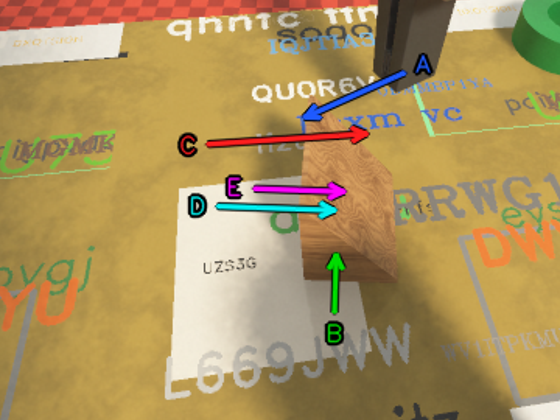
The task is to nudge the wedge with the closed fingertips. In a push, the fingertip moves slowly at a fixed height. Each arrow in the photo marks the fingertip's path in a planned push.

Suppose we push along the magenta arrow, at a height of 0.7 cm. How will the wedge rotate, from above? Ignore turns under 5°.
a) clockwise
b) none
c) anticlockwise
a
